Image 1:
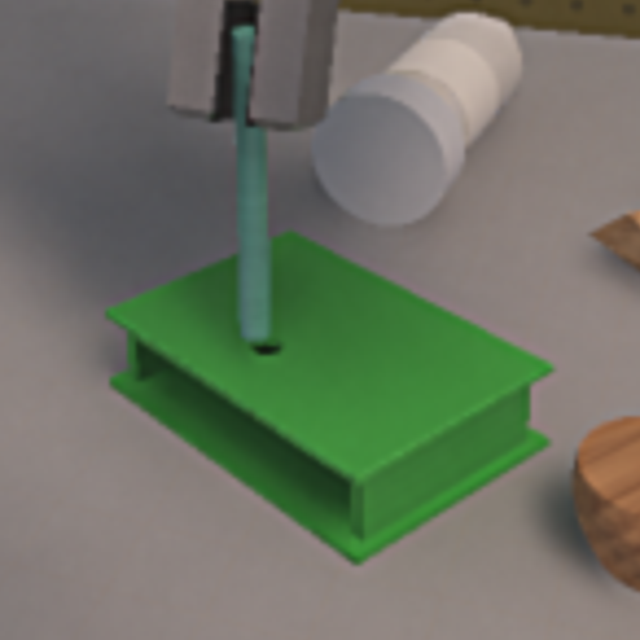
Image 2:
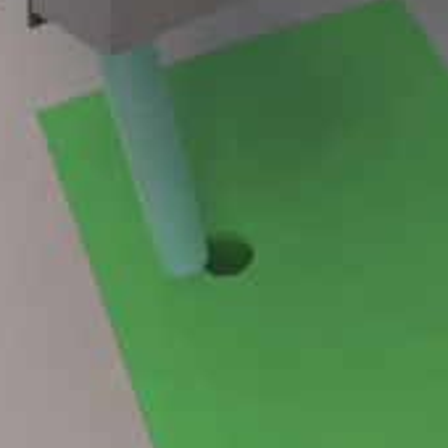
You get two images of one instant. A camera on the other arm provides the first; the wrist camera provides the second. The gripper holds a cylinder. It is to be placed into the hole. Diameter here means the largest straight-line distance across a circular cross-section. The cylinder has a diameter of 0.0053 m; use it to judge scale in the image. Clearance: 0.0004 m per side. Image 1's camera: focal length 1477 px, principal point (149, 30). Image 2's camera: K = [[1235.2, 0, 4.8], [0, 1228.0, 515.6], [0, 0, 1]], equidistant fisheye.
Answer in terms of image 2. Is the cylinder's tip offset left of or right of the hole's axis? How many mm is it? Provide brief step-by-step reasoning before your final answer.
Bottom at (183, 255), hole at (226, 253)
Gap along the axis ≈ 6.1 mm
Pushed straight in, it lands at (191, 286)
Its miss has a component of 41.2 px left
Scale that way ≈ 9.08 px/mm
Offset = 41.2 / 9.08 = 4.5 mm
Answer: left, 4.5 mm
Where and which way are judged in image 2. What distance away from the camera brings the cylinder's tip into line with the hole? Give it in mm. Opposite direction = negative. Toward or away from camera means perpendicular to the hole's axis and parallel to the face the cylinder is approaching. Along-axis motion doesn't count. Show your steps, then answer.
Image 2: bottom at (183, 255), hole at (226, 253)
Image 1: bottom at (255, 332), hole at (266, 345)
Let g be the gap along the axis, d the offset away from image 2's camera, and s the offset to the right in image 2
s ≈ -4.5 mm
In image 2 it looks 0.7 mm out along the axis: 0.57 g + 0.82 d + 0.02 s = 0.7
In image 1 it looks 2.4 mm out along the axis: 0.84 g + 0.44 d + 0.3 s = 2.4
Solving: g = 6.2 mm, d = -3.4 mm
Answer: 3.4
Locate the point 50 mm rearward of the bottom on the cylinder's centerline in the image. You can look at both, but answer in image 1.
(249, 72)
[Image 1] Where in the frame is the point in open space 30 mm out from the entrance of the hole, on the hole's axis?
(263, 198)
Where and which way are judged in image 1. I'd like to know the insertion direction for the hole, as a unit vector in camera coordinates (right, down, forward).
[0.04, 0.94, 0.35]
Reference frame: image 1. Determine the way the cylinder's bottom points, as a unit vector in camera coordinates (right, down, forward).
[0.04, 0.94, 0.35]
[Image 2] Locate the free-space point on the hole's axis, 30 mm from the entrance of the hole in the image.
(185, 73)
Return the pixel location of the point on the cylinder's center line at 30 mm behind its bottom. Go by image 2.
(129, 64)
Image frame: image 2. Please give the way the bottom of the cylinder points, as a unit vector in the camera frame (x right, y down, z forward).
[0.27, 0.37, 0.89]
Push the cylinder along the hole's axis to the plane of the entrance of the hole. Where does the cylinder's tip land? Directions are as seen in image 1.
(255, 361)
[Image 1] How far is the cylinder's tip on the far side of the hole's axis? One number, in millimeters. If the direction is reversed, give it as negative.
-5.2
